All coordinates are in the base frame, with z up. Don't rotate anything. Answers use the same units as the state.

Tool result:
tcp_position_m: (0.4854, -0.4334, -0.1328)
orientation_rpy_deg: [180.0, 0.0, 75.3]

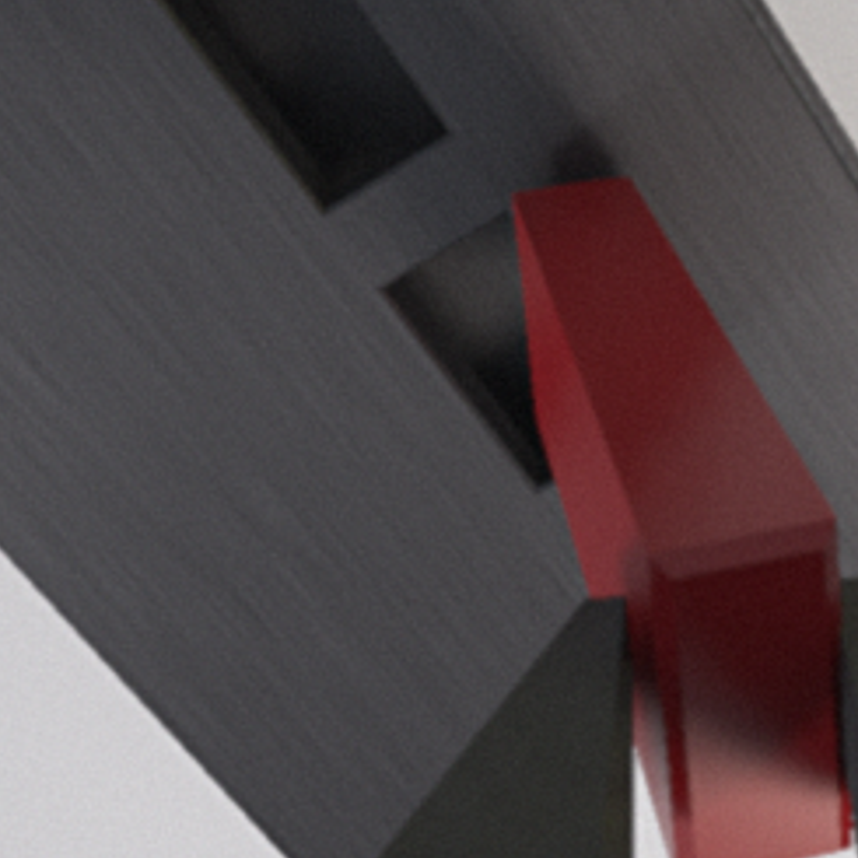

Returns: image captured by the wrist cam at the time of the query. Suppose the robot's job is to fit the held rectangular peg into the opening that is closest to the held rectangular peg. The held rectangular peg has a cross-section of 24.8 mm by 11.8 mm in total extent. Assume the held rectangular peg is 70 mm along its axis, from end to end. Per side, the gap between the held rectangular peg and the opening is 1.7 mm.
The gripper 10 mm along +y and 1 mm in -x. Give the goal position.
(0.4844, -0.4234, -0.1328)
